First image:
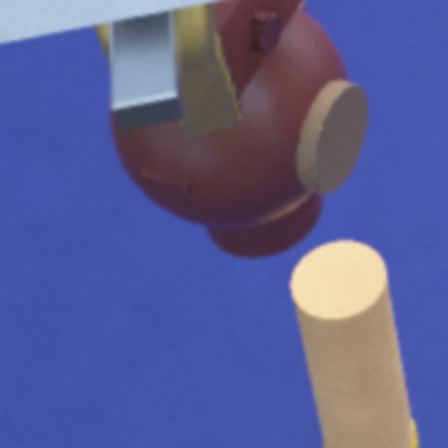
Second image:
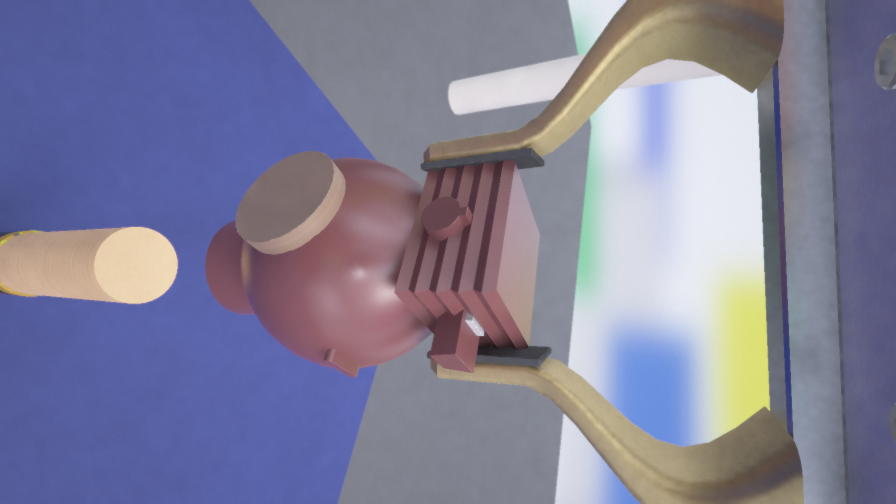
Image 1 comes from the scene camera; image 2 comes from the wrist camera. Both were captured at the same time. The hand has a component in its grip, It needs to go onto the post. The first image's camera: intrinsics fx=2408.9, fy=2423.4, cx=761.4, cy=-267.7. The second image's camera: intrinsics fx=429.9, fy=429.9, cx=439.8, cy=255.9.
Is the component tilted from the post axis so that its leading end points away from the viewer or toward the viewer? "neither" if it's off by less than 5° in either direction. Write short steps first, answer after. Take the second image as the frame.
Leading end at (247, 266)
50 mm back along its center line: (438, 260)
If it were straight, that would be at (432, 269)
The difference has a component of 6.6 px away from the viewer
At about 2.53 px/mm, that's 6.6 / 2.53 = 2.6 mm
Its back end leans asin(2.6 / 50) = 3° that way, so its leading end points toward the viewer
=> neither
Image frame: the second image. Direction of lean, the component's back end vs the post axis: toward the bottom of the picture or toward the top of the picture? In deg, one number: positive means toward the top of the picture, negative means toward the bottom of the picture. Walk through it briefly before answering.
Leading end at (247, 266)
50 mm back along its center line: (438, 260)
If it were straight, that would be at (432, 269)
The difference has a component of 9.7 px toward the top of the picture
At about 5.36 px/mm, that's 9.7 / 5.36 = 1.8 mm
Its back end leans asin(1.8 / 50) = 2° that way, so its leading end points toward the bottom of the picture
=> 2
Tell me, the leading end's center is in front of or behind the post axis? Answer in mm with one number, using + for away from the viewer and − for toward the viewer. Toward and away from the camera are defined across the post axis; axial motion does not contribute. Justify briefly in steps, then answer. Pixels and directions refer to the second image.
The second image: leading end at (247, 266), post at (139, 265)
The first image: leading end at (264, 209), post at (338, 279)
Let g be the gap along the axis, d the offset away from the second image's camera, and s the offset downward in the second image
s ≈ -0.1 mm
In the second image it looks 21.1 mm out along the axis: 0.46 g + 0.89 d = 21.1
In the first image it looks 15.9 mm out along the axis: 0.62 g + 0.09 d + 0.78 s = 15.9
Solving: g = 24.1 mm, d = 11.2 mm
=> 11.2
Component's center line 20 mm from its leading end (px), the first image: (243, 143)
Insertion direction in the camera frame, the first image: [0.01, 0.76, 0.65]
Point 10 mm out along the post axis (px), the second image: (163, 265)
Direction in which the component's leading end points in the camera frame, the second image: [-0.91, 0.03, 0.41]
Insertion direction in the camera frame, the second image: [-0.89, 0.00, 0.46]
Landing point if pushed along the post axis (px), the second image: (184, 265)
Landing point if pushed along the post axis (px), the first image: (281, 288)
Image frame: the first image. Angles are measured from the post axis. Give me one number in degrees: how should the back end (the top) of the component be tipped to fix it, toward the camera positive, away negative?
-2°
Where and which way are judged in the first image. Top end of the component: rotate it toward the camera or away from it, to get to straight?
Away
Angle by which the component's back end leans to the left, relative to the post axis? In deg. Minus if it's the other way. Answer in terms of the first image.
3
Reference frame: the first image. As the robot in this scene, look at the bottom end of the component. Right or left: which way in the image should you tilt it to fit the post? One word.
left
